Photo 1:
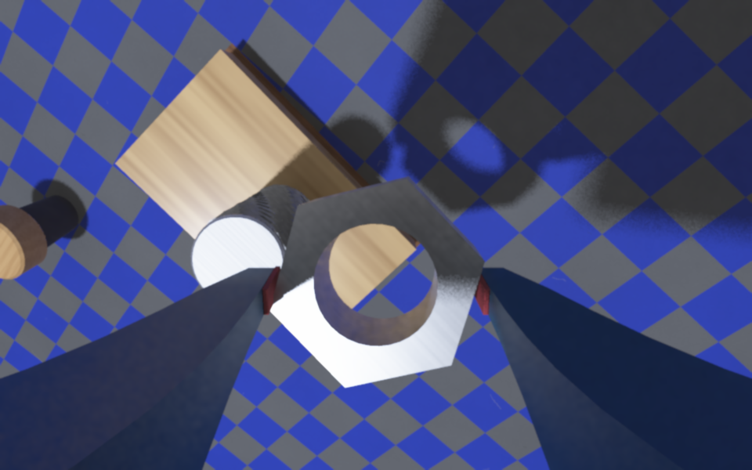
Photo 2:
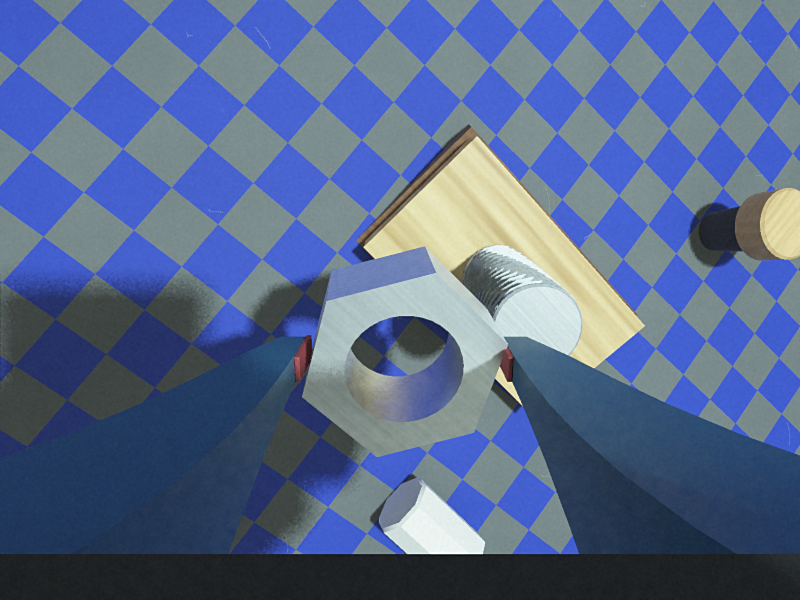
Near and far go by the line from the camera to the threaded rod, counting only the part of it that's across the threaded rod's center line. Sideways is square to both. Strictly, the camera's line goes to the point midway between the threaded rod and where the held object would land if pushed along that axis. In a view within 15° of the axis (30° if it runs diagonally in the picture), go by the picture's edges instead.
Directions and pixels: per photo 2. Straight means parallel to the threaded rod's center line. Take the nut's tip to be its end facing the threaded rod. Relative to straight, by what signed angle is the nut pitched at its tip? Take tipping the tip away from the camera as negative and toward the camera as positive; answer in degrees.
+6°
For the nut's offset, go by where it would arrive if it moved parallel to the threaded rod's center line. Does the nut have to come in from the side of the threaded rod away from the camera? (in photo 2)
No
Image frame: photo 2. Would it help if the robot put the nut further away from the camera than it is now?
Yes
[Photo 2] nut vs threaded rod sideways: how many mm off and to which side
31.7 mm, left
